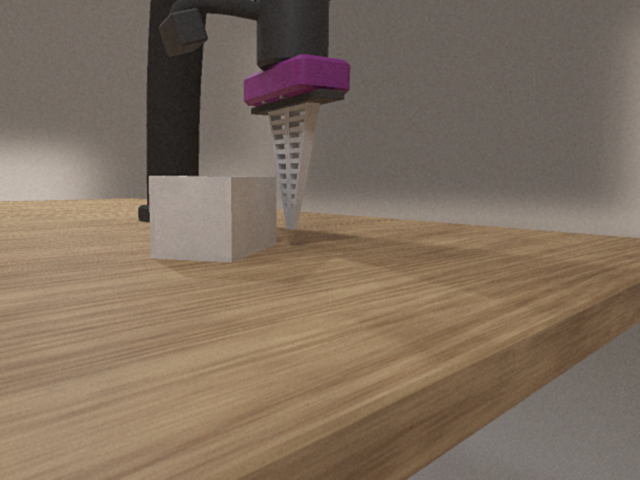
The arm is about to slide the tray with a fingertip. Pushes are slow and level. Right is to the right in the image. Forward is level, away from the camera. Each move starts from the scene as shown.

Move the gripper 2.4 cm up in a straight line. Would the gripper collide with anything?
No.

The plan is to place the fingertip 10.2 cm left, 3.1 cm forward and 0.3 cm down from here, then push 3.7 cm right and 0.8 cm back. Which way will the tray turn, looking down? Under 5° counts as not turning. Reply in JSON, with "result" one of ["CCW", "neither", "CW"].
{"result": "CW"}

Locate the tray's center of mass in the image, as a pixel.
(219, 220)

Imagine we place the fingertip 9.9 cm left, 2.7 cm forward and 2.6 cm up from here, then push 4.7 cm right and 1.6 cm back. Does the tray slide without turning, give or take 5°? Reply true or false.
false

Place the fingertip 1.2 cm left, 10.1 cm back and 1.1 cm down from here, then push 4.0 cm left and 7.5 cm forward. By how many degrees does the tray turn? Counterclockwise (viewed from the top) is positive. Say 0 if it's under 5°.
-16

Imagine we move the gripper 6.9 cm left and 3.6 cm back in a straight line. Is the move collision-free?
No
